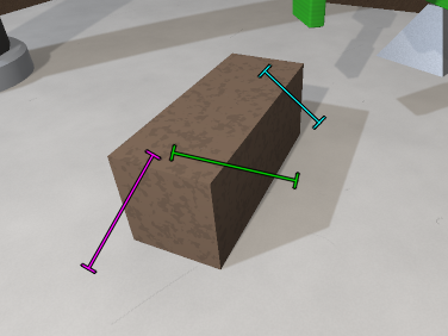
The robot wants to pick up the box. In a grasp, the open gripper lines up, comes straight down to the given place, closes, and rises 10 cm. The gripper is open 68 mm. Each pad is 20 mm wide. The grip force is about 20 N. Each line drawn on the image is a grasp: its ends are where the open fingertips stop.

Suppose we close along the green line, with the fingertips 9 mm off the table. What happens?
It's held firmly, and lifts cleanly.
